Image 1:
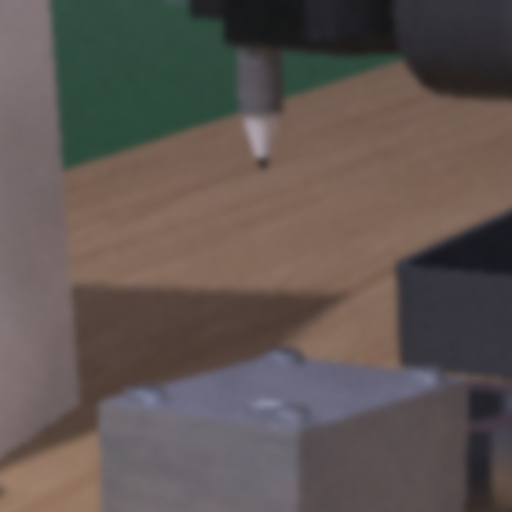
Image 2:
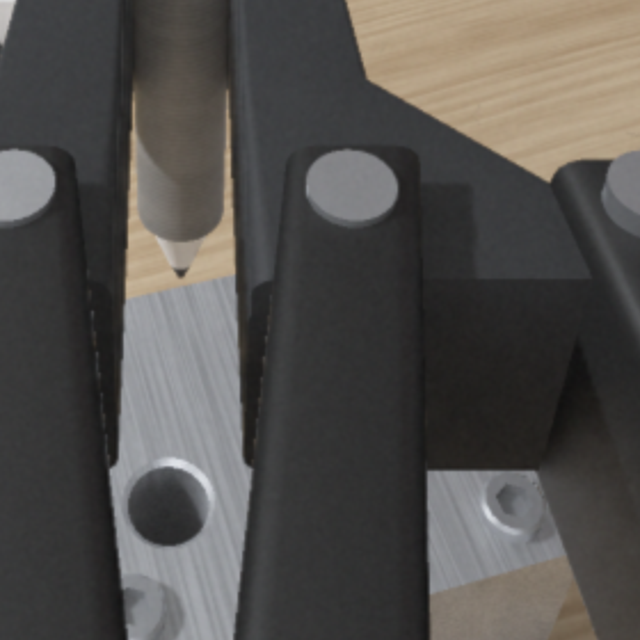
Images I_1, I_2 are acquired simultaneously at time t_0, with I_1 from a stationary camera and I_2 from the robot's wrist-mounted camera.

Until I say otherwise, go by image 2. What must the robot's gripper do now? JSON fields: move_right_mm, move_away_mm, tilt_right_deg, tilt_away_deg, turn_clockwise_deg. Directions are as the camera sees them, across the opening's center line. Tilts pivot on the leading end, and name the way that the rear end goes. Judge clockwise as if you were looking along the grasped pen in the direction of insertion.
{"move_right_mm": -0.5, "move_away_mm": -0.7, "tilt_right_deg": 1, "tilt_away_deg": -2, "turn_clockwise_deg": 0}
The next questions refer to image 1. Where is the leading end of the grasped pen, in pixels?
(263, 170)
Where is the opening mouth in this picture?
(262, 407)
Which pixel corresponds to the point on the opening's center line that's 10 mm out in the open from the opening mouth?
(262, 345)
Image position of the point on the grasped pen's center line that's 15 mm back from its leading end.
(260, 72)
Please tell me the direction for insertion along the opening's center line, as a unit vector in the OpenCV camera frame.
[0.01, 0.94, 0.35]
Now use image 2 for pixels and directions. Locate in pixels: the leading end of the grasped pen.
(180, 275)
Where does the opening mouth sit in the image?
(168, 502)
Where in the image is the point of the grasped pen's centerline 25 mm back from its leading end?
(180, 63)
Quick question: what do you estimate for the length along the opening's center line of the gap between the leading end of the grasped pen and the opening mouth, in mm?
37.5 mm
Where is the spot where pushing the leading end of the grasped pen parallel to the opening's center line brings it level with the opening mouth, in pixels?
(173, 496)
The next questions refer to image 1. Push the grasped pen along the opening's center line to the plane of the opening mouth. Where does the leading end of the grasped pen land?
(262, 406)
